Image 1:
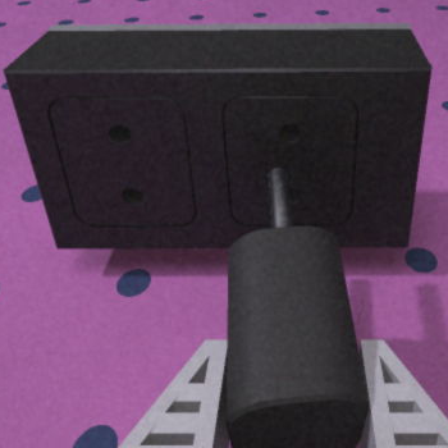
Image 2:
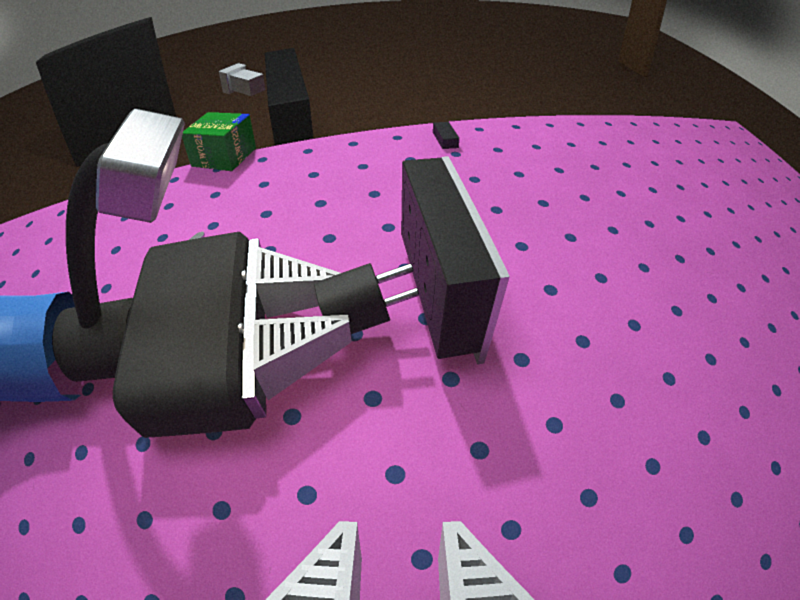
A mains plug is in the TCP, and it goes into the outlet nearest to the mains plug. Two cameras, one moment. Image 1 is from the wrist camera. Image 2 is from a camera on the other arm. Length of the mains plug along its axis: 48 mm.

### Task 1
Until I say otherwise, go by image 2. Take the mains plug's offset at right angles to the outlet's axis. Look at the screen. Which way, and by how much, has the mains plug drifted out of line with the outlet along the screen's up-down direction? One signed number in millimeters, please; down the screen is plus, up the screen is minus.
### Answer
+2.0 mm
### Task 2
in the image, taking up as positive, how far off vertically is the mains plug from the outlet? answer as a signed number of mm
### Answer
-2.0 mm
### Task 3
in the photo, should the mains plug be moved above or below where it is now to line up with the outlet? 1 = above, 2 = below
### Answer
1
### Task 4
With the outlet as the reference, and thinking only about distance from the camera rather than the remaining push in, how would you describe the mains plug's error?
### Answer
Further from the camera than the target
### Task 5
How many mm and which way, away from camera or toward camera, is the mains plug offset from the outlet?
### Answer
6.8 mm away from the camera.
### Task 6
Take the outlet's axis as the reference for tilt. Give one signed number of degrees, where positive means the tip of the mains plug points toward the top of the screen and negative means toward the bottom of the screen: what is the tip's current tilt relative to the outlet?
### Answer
12
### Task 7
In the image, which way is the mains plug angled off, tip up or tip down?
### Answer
Tip up
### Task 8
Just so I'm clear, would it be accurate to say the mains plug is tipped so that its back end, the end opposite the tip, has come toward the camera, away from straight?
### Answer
No
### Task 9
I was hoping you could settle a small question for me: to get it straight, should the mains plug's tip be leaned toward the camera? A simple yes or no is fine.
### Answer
No
